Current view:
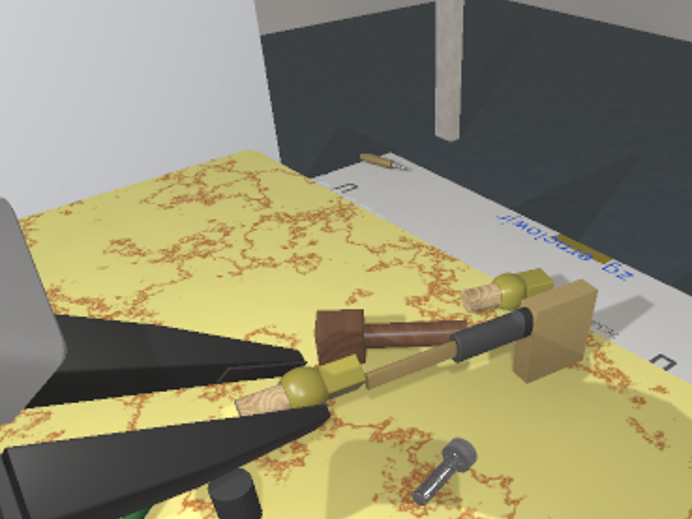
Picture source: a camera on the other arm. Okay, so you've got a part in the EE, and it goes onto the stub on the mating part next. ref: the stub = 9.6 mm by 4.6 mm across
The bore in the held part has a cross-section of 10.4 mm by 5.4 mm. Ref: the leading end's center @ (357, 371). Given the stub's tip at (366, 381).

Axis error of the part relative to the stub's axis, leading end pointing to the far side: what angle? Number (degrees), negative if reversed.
0
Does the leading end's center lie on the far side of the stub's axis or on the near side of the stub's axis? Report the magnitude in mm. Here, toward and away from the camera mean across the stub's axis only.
Hard to tell from this view: probably between 7.0 mm to the near side and 5.0 mm to the far side. I'd look again from closer, or from another side.
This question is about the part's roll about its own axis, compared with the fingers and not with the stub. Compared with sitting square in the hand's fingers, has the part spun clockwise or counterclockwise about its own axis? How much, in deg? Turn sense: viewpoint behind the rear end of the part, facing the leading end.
clockwise, 11°
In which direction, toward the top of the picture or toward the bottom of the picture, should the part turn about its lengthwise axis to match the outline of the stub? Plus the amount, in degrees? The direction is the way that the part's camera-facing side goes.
up, 38°
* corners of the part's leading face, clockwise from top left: (355, 353), (367, 380), (358, 389), (347, 364)
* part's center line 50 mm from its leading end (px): (249, 410)
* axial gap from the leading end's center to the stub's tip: 2.3 mm
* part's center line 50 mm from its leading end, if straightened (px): (250, 411)
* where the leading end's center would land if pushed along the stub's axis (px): (361, 370)
